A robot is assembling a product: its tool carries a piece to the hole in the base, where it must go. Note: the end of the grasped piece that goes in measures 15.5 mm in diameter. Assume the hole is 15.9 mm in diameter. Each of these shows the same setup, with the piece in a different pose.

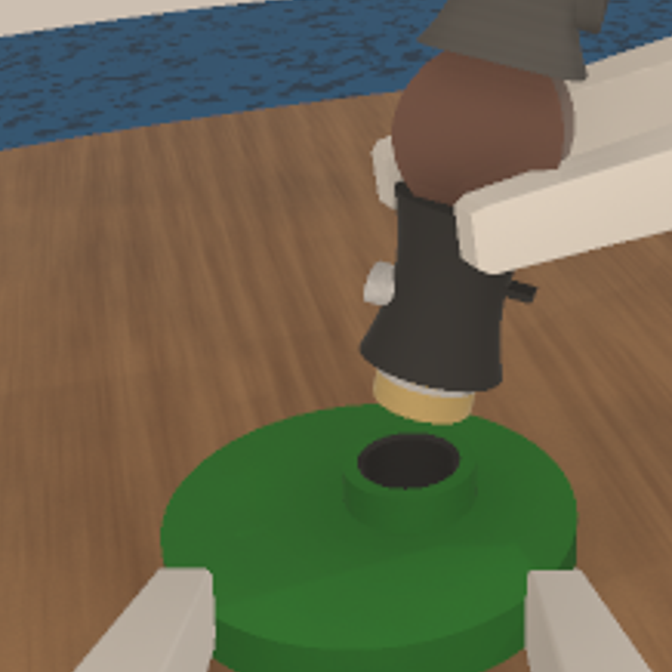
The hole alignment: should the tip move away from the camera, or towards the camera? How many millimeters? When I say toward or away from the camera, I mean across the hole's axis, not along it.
Away, 12.1 mm
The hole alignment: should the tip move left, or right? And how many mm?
Left, 2.5 mm

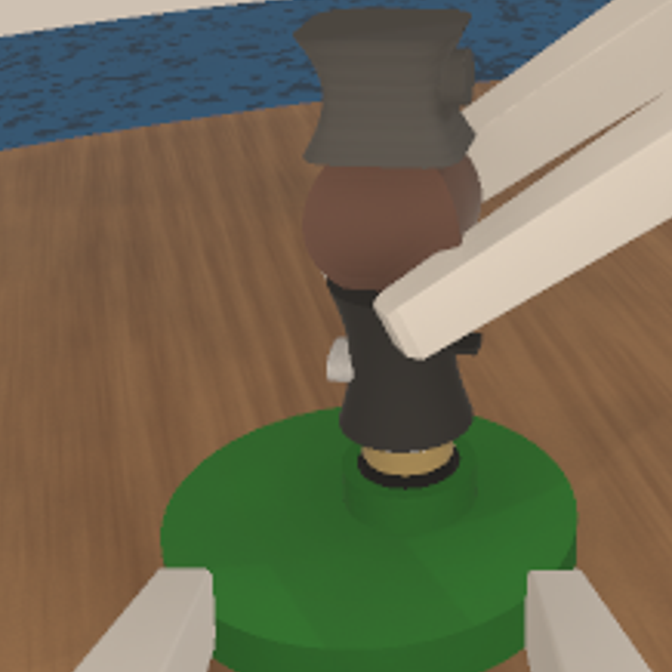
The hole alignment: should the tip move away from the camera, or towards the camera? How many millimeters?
0.0 mm
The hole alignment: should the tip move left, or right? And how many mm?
0.0 mm

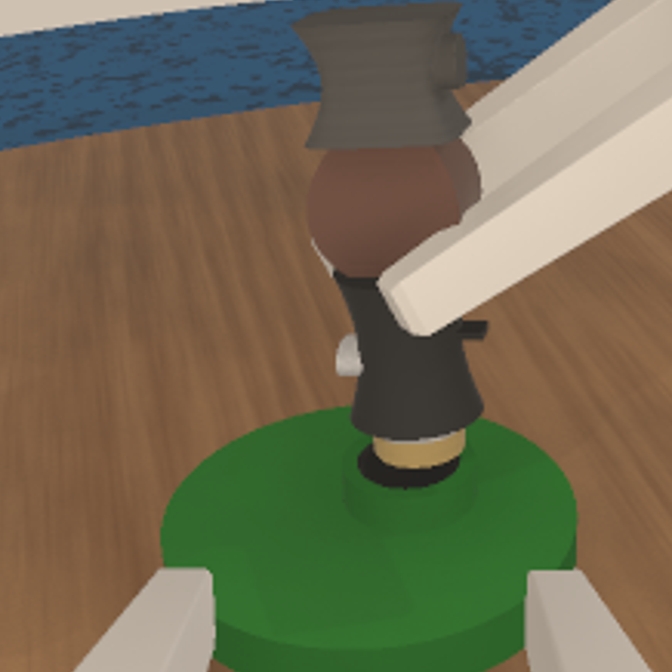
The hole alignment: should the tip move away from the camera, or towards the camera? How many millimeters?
Towards, 1.0 mm
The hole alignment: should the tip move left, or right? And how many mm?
Left, 2.1 mm

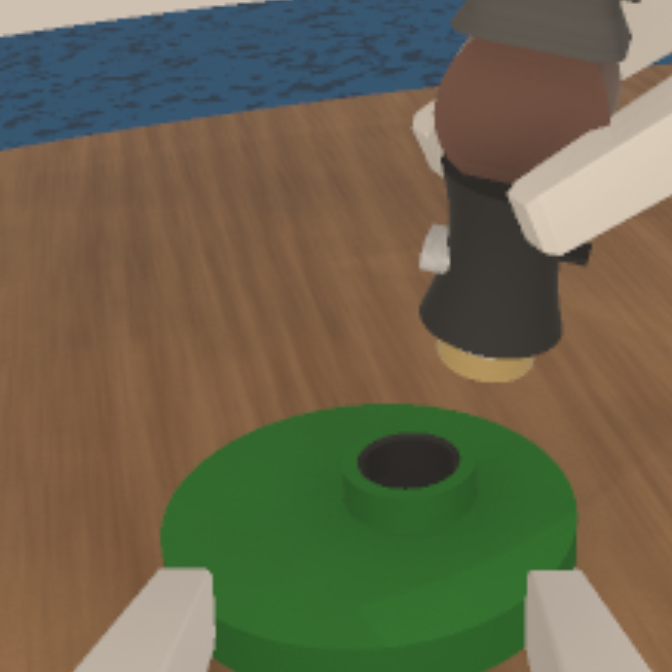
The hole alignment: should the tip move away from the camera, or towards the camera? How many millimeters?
Away, 5.0 mm
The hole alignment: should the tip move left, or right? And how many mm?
Left, 13.0 mm

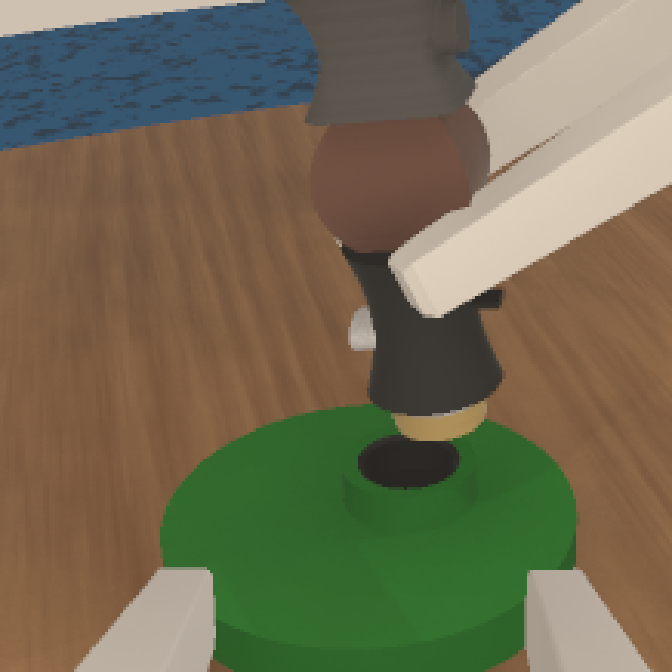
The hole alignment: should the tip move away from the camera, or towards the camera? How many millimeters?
Away, 0.5 mm
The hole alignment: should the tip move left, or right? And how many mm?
Left, 5.8 mm

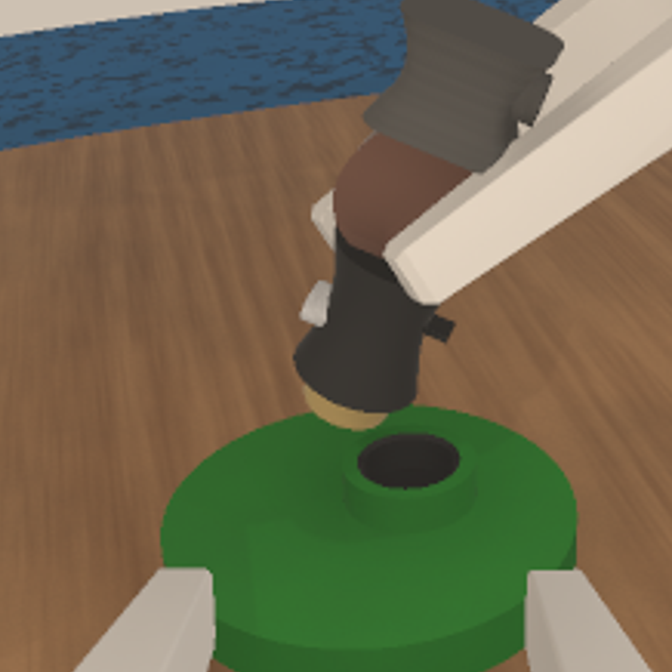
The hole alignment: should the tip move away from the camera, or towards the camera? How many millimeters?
Towards, 12.4 mm
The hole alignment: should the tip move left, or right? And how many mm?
Right, 10.2 mm

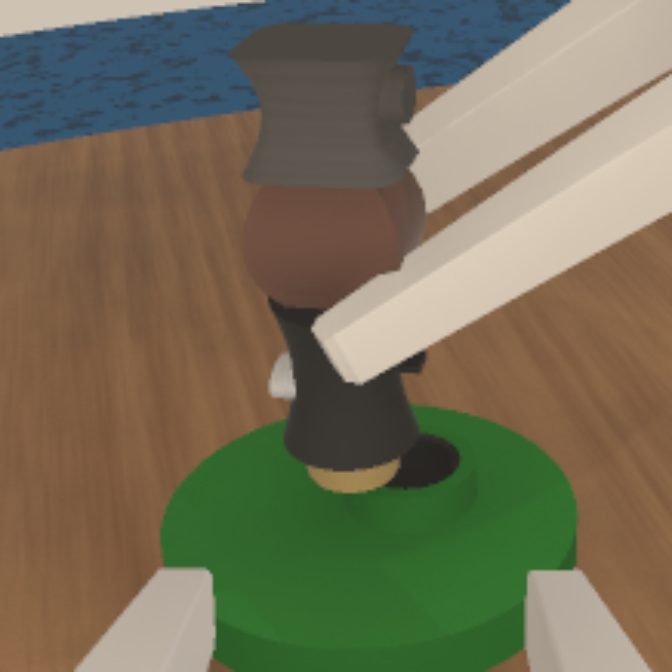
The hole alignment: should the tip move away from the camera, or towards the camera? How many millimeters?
Away, 2.4 mm
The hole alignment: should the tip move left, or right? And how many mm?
Right, 9.3 mm

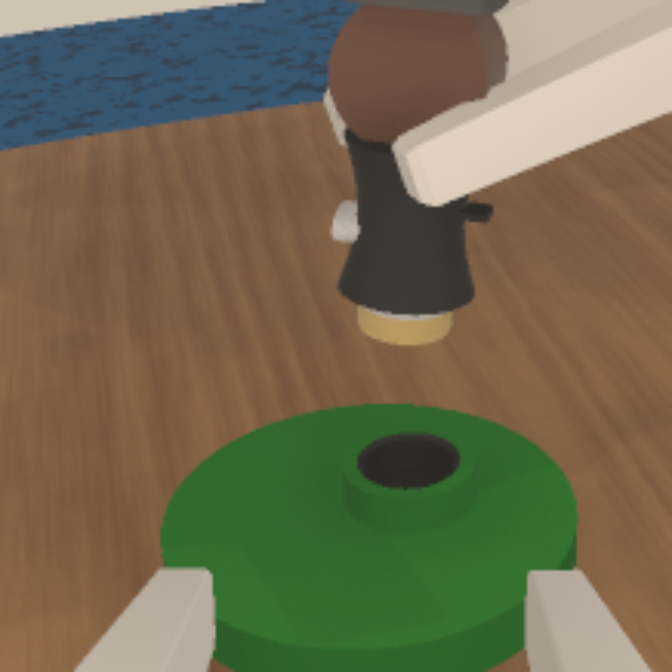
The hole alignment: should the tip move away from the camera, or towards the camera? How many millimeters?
Towards, 6.1 mm
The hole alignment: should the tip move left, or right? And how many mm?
Left, 0.5 mm
